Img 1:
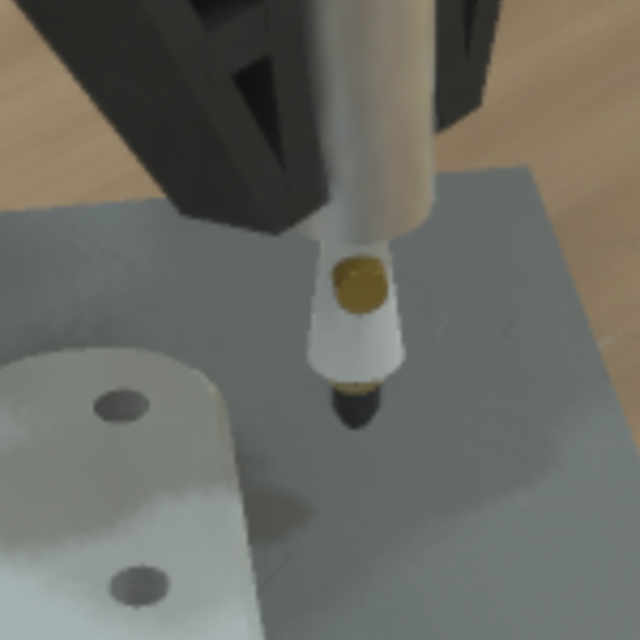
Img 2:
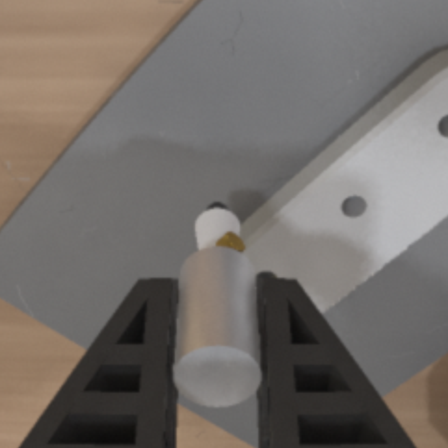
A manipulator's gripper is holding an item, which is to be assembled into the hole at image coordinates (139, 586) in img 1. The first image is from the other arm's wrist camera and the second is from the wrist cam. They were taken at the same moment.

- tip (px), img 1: [355, 420]
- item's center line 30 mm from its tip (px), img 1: [353, 88]
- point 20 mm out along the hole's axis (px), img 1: [118, 372]
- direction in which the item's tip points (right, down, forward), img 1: [0.03, 0.74, 0.68]
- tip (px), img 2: [217, 206]
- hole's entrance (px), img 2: [354, 206]
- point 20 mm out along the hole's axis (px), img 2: [371, 273]
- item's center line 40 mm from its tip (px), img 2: [217, 364]
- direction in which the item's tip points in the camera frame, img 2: [0.00, -0.68, 0.73]
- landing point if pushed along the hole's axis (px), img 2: [217, 201]
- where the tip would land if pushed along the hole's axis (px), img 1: [356, 436]
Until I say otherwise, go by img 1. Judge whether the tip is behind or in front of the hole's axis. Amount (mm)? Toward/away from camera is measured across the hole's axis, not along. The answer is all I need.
behind, 17.3 mm
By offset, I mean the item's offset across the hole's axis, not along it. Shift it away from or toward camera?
Toward
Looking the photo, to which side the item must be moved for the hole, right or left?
Left
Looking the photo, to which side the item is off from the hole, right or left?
Right
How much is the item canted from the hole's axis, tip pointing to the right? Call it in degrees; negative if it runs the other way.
0.0
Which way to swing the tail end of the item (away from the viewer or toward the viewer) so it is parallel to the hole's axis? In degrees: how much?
0.0°
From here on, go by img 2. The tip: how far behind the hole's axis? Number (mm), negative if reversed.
-4.9
